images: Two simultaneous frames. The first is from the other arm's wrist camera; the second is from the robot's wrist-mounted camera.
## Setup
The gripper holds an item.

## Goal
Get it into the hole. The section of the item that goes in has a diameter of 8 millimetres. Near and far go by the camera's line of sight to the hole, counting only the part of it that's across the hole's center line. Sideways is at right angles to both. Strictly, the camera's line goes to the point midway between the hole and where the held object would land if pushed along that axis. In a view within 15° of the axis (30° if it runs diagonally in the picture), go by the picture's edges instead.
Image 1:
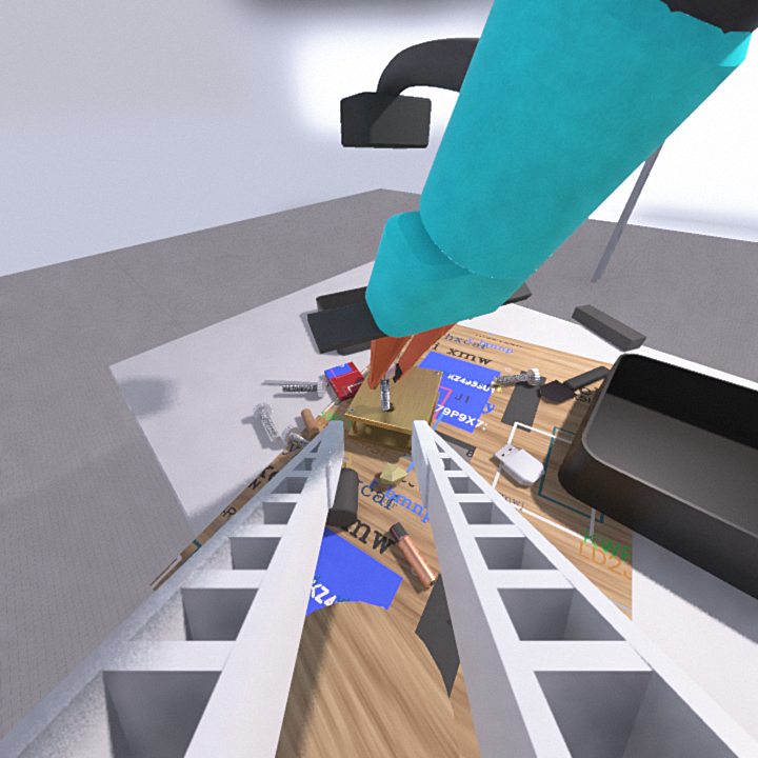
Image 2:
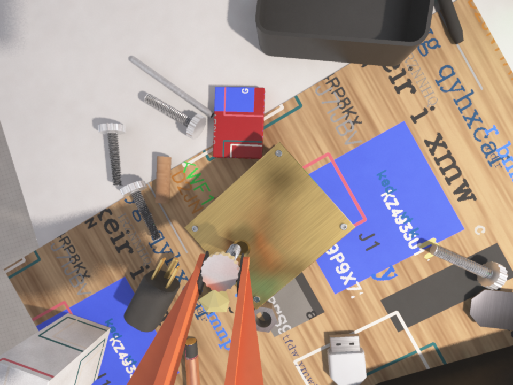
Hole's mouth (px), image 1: (388, 407)
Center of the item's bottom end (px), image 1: (385, 407)
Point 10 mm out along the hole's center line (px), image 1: (388, 399)
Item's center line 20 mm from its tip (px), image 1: (385, 391)
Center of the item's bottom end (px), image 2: (235, 249)
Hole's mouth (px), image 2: (241, 248)
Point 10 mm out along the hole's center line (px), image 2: (238, 252)
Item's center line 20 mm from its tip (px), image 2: (229, 257)
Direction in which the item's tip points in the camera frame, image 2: [0.08, -0.05, 0.99]
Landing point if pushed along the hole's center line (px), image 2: (235, 248)
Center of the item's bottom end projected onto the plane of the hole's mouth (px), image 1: (385, 408)
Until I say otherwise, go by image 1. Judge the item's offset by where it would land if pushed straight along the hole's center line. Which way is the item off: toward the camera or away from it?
Toward the camera, 1.9 mm.
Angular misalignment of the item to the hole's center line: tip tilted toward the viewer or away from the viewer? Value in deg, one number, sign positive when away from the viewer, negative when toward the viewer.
0
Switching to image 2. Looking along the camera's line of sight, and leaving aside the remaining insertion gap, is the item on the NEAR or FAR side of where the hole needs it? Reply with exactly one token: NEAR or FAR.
FAR
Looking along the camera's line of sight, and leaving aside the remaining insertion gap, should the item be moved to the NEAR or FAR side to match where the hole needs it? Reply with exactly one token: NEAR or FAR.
NEAR
